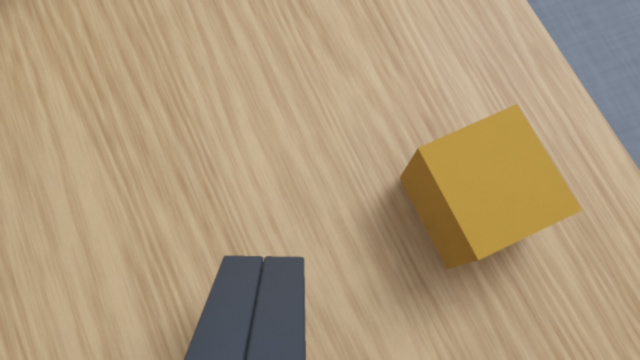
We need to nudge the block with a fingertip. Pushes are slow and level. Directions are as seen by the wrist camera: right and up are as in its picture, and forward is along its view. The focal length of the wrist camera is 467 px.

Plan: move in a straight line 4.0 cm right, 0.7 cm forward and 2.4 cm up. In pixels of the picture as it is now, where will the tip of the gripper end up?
[435, 184]

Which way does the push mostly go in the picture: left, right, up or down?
right

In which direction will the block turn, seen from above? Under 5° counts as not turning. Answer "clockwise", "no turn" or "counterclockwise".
clockwise
